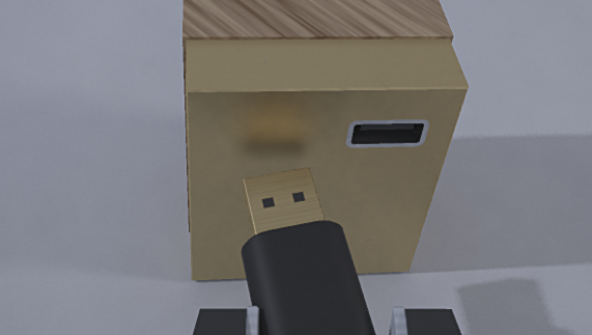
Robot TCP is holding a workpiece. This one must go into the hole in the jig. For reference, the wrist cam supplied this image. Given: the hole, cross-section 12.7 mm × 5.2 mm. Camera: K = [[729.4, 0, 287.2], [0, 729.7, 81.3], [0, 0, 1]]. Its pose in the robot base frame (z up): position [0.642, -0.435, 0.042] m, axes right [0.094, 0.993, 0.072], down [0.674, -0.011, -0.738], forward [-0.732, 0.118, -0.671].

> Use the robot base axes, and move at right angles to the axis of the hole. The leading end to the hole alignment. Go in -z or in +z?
+z

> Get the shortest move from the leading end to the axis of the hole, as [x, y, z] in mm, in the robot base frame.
[0.0, 19.8, 7.0]

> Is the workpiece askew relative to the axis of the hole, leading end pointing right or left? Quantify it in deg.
left, 6°

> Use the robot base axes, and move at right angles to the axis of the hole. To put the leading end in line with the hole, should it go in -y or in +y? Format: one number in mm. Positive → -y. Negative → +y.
-19.8

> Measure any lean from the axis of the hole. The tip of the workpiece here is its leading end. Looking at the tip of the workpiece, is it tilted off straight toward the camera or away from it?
Toward

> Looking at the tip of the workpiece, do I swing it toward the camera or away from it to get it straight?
Away

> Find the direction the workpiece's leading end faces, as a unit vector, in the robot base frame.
[-0.98, -0.15, 0.13]

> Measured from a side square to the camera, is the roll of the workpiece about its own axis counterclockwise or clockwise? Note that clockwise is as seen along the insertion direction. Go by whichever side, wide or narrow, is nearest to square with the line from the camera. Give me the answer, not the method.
clockwise

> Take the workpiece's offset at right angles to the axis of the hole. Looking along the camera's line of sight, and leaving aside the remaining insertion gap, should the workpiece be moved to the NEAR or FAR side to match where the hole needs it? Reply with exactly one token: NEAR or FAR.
NEAR
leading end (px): (275, 178)
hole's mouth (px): (387, 133)
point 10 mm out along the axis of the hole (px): (398, 177)
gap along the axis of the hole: 3.8 mm
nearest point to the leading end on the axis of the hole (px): (391, 149)
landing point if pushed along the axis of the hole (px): (274, 162)
